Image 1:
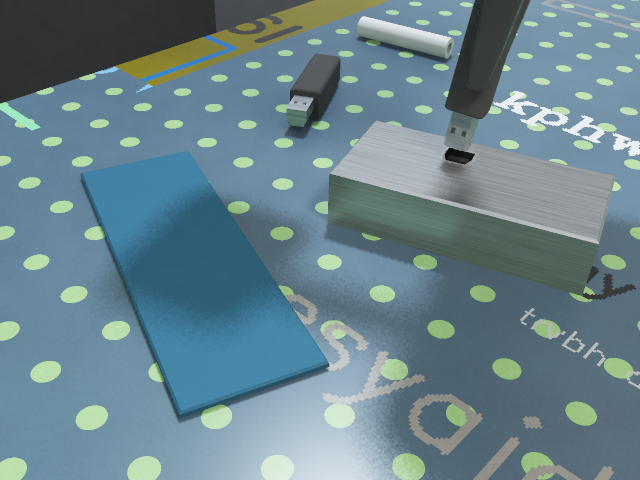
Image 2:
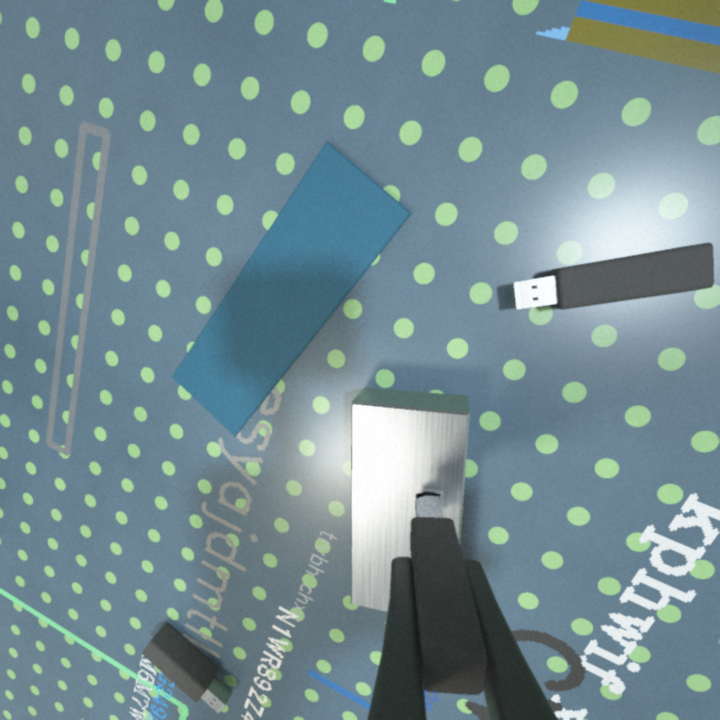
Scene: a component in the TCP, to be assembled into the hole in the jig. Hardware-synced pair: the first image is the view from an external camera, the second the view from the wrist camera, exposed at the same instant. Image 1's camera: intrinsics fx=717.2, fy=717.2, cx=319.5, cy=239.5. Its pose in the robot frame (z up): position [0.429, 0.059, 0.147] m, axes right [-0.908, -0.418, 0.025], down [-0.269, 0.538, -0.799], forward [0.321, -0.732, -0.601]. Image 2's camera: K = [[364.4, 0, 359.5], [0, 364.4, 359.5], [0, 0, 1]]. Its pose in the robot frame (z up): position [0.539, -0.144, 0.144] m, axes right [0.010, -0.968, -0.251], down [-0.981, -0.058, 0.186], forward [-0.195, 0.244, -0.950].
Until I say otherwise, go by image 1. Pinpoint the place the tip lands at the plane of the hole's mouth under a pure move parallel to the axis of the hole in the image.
(454, 155)
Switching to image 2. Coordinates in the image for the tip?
(426, 506)
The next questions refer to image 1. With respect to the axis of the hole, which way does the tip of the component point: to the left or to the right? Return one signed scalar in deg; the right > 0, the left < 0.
-7
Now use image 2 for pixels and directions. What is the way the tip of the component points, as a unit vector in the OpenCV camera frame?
[0.07, -0.28, 0.96]
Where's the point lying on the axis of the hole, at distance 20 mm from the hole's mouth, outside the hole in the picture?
(421, 543)
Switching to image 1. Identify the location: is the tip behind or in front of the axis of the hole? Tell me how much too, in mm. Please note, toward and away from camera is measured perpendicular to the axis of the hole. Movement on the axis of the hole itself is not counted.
behind, 0.3 mm
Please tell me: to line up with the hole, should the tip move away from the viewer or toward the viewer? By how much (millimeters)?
toward, 0.3 mm
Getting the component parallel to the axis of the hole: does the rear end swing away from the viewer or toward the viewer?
toward
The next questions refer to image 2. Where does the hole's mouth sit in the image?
(427, 503)
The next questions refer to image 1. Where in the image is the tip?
(456, 145)
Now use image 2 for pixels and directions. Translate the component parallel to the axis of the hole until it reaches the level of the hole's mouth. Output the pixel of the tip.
(427, 500)
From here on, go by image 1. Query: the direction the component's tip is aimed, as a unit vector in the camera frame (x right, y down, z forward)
[-0.19, 0.86, 0.48]
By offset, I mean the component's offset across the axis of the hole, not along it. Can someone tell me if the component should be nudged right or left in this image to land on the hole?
It should be nudged right.
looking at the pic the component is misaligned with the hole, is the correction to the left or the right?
to the right
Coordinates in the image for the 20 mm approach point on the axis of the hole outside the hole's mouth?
(467, 98)
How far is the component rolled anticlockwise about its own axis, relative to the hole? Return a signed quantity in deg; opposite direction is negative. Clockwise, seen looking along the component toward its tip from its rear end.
1
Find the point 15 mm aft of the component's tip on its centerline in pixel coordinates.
(469, 100)
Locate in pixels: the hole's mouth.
(458, 156)
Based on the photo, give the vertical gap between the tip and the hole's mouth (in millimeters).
3.5 mm
